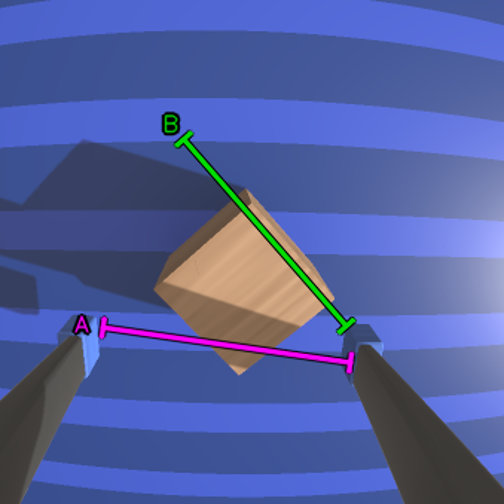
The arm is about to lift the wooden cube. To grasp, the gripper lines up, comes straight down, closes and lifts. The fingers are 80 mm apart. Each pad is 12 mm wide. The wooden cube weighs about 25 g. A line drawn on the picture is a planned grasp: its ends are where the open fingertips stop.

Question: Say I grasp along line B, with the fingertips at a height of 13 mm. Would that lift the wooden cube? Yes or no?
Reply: Yes
